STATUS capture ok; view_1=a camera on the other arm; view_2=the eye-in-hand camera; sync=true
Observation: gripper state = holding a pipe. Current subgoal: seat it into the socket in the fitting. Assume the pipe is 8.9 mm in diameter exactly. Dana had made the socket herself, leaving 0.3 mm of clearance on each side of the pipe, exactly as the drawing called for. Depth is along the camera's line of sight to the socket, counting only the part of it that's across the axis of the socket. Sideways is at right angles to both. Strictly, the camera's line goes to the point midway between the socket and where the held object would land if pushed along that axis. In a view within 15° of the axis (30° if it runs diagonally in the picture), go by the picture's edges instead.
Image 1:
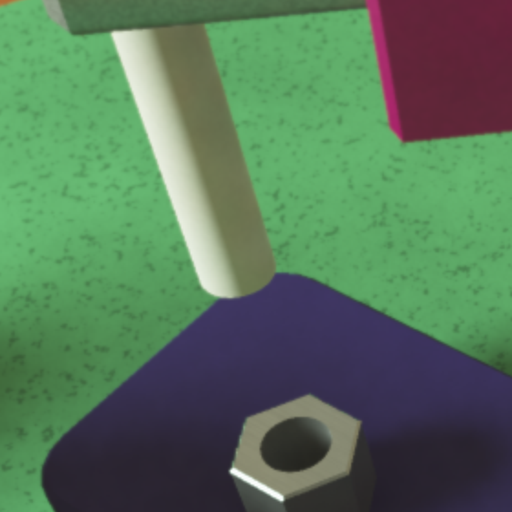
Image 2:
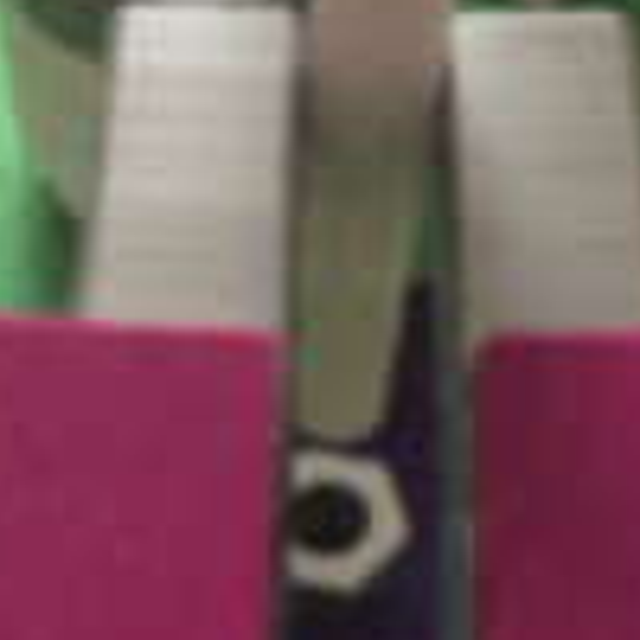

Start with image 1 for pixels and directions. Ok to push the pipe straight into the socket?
Yes. It's lined up and straight, so slide it straight in.
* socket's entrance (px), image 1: (296, 444)
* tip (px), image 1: (238, 271)
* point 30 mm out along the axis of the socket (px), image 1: (242, 288)
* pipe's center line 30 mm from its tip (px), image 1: (168, 57)
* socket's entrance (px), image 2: (327, 518)
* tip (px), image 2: (335, 400)
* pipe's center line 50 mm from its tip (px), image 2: (371, 101)
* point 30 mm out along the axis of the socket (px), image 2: (332, 410)
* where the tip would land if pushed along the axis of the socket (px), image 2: (329, 519)
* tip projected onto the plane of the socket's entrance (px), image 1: (296, 442)
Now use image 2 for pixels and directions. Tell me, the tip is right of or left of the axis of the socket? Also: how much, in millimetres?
right, 0.2 mm
